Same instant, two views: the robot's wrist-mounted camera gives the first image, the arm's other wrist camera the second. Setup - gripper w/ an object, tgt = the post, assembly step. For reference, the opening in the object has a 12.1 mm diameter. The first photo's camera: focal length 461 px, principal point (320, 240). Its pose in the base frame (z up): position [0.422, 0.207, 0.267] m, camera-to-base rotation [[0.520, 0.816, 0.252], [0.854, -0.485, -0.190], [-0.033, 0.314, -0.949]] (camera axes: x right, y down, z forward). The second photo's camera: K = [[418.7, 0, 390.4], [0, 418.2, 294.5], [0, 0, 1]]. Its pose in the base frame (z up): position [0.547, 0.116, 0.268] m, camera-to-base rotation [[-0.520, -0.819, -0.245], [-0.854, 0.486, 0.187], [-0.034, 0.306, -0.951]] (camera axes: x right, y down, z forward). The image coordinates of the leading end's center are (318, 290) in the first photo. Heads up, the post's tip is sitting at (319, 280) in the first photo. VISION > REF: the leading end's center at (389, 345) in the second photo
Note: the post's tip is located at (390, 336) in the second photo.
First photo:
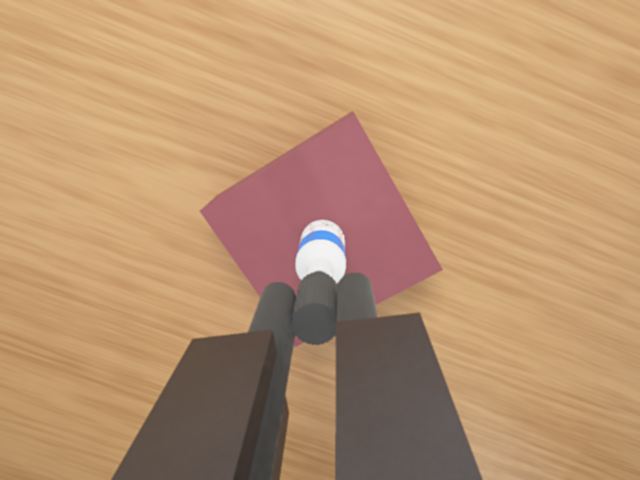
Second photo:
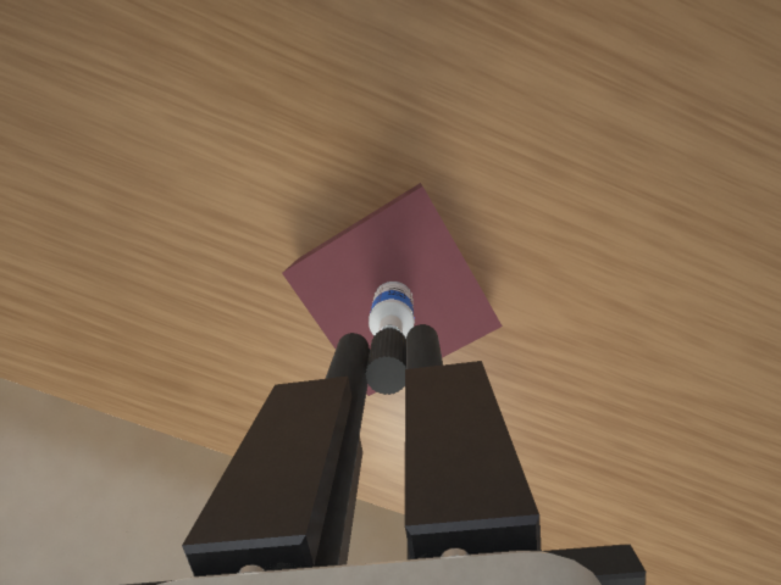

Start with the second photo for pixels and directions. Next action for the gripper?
It's lined up and straight, so slide it straight on.
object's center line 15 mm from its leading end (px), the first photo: (316, 307)
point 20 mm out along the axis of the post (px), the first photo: (317, 301)
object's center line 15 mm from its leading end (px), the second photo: (388, 360)
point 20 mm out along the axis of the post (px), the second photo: (388, 355)
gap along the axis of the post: 9.5 mm
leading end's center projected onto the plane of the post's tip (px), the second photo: (390, 336)
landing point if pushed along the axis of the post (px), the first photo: (319, 280)
